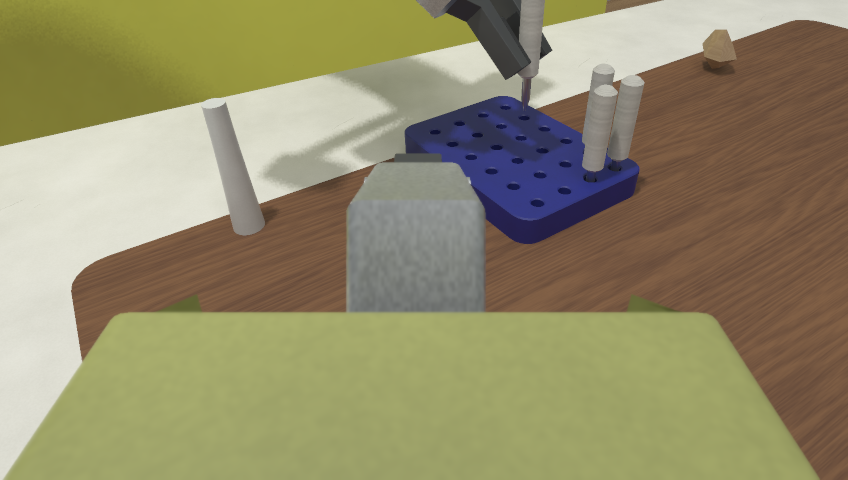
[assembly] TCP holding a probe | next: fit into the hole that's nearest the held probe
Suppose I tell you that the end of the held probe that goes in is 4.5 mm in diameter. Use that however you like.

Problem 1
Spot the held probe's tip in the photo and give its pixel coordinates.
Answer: (524, 111)
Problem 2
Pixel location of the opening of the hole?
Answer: (517, 160)
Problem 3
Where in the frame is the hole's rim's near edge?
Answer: (517, 163)
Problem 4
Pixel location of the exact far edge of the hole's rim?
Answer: (517, 157)
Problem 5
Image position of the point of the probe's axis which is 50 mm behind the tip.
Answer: (532, 12)
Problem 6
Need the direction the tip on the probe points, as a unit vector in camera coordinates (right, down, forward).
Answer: [0.05, 0.78, 0.62]
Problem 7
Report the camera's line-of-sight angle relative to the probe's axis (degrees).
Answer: 63°
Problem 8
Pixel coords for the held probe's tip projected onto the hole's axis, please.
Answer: (521, 113)
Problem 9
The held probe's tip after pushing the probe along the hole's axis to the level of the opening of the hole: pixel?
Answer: (520, 158)
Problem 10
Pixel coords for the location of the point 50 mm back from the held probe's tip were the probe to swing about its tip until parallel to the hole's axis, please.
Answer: (532, 12)
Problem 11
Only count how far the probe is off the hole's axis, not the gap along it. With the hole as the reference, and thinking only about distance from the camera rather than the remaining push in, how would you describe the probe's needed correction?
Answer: Closer to the camera
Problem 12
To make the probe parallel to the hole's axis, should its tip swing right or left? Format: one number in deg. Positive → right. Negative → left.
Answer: 0
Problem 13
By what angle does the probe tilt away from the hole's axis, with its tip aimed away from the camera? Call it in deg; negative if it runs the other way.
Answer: 0
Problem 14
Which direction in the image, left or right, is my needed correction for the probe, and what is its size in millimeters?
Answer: Left, 1.5 mm
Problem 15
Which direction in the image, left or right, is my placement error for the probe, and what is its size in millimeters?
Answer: Right, 1.5 mm
